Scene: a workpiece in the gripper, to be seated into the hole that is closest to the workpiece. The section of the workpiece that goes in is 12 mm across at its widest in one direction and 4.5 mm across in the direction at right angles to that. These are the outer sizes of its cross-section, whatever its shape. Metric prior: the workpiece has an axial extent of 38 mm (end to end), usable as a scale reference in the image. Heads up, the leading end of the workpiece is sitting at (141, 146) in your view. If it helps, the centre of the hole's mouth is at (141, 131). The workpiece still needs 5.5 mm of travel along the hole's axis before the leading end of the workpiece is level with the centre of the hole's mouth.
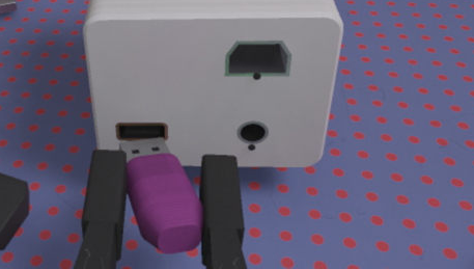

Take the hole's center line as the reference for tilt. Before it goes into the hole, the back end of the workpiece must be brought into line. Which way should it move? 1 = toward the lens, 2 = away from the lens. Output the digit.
2
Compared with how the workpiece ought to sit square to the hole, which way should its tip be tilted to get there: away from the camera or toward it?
Toward it
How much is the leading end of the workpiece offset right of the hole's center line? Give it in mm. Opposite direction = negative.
0.1
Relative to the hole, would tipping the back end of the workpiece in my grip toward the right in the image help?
No
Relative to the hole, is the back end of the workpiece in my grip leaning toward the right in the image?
Yes
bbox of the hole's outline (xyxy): [118, 124, 165, 138]
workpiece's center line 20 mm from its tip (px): (159, 189)
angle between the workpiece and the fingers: 21°
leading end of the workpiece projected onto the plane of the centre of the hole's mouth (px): (142, 132)
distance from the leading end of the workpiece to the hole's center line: 0.2 mm
